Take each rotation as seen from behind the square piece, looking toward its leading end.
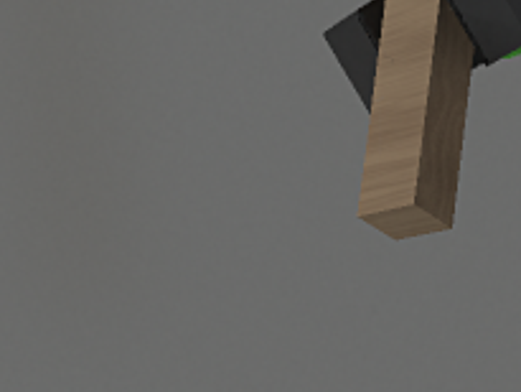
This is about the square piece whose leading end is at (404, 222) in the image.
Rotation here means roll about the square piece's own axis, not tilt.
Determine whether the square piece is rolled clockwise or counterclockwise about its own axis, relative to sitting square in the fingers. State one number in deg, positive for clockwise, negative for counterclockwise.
-16

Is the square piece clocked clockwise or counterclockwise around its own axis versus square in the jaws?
Counterclockwise
